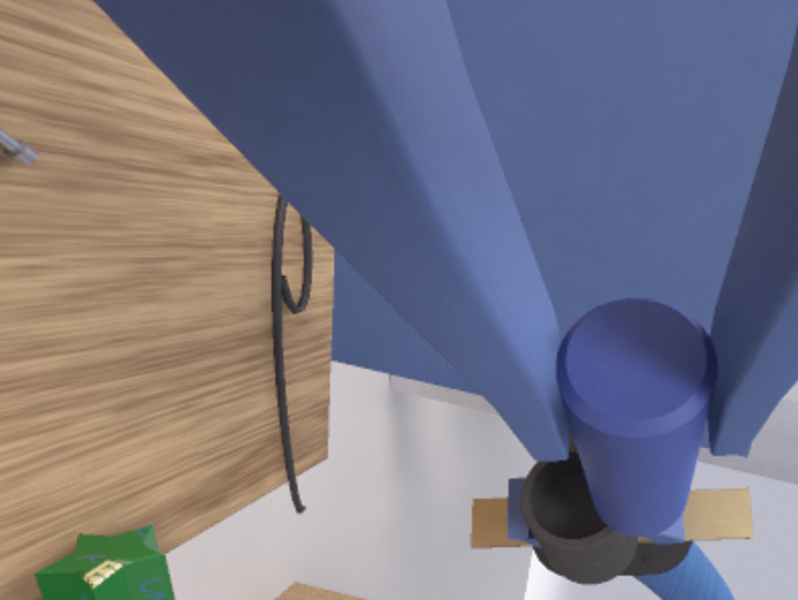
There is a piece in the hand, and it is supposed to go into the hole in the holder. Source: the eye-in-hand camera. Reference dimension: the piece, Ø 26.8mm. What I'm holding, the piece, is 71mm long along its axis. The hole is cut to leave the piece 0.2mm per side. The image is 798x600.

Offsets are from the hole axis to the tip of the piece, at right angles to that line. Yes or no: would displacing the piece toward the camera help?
No

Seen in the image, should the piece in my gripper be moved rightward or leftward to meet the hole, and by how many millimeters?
Leftward, 17.8 mm

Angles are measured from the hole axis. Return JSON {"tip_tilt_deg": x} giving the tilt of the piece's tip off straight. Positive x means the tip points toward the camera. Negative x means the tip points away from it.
{"tip_tilt_deg": -5}

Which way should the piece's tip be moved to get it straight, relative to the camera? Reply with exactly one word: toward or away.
toward

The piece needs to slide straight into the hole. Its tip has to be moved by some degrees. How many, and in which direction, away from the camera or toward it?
5 degrees, toward the camera.
